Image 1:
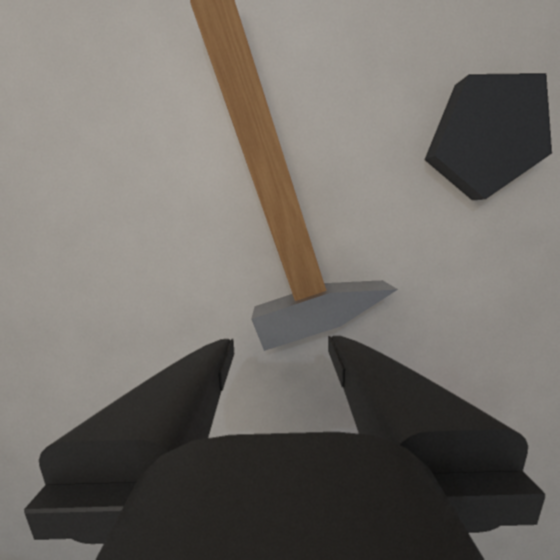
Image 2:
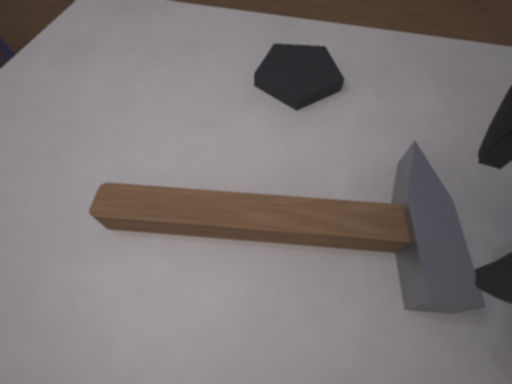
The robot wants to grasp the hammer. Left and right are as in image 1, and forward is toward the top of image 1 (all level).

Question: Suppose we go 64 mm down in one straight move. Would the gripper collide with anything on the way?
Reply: Yes
